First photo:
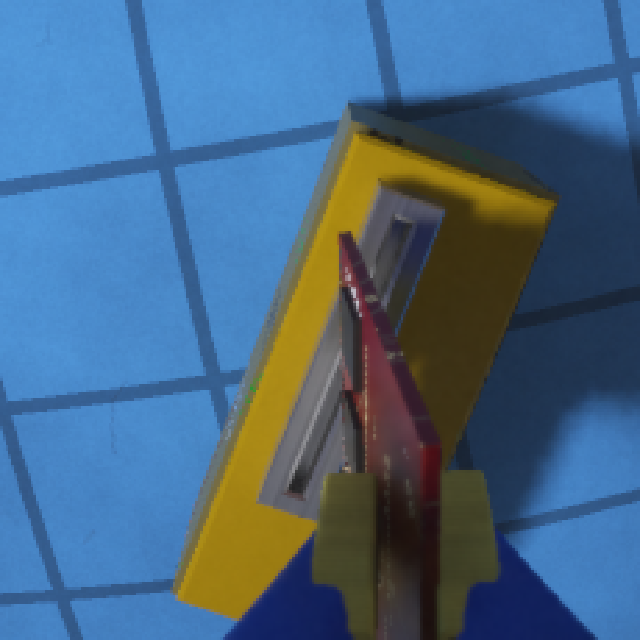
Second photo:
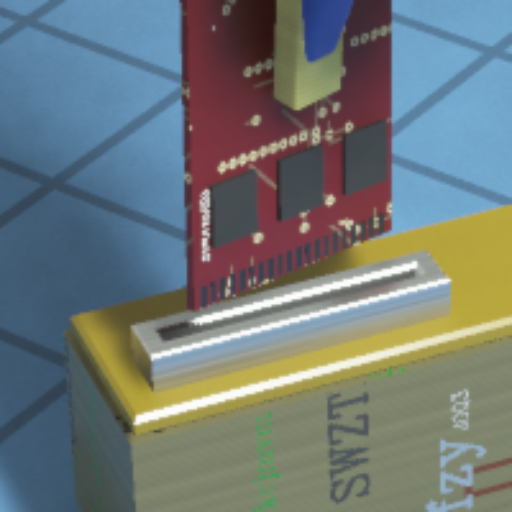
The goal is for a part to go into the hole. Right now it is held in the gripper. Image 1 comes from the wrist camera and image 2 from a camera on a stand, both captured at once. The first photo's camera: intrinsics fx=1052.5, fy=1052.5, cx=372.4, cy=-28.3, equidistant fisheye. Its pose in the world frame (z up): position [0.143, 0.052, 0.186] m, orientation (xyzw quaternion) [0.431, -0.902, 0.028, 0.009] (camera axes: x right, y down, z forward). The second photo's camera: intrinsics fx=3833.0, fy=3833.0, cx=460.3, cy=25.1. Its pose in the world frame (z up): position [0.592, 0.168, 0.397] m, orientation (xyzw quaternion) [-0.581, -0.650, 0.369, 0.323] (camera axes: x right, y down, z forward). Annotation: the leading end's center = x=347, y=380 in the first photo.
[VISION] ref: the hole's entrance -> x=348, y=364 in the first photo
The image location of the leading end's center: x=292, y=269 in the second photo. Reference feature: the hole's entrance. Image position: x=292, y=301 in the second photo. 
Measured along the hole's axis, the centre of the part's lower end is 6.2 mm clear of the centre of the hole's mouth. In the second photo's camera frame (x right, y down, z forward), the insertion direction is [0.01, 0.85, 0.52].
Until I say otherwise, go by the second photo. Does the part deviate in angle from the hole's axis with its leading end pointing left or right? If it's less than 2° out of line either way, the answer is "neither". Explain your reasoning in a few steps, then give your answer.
Leading end at x=292, y=269
20 mm back along its center line: x=290, y=152
If it were straight, that would be at x=288, y=163
The difference has a component of 2.9 px right
At about 6.47 px/mm, that's 2.9 / 6.47 = 0.4 mm
Its tail end leans asin(0.4 / 20) = 1° that way, so its leading end points left
So: neither
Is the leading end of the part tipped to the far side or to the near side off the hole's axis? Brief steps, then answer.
If it were straight, the part would be seen about 55° from end-on
It's seen about 65° from end-on
Its tail end leans 65 - 55 = 10° to the far side, so its leading end points to the near side
So: Near side
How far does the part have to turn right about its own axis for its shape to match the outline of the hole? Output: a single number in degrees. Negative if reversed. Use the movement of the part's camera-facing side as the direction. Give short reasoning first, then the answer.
Across its leading end, its midline runs from x=192, y=311 to x=387, y=230
Matched to the hole, that would run from x=165, y=292 to x=415, y=247
So it's rolled about 22° right
So: -22
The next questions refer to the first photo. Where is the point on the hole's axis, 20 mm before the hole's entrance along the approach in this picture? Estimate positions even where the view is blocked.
x=351, y=417
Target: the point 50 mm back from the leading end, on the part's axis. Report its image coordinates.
x=420, y=616
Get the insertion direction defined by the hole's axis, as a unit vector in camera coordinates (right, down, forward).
[-0.04, 0.04, 1.00]
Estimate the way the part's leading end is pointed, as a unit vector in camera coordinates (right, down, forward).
[-0.15, -0.09, 0.98]
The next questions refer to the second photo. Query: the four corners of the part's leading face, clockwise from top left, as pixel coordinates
x=188, y=309, x=384, y=228, x=391, y=231, x=195, y=312
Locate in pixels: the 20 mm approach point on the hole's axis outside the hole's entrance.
x=287, y=196
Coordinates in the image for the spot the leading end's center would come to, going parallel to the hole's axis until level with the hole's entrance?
x=293, y=301
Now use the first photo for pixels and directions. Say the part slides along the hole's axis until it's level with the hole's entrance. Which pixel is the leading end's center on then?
x=346, y=365
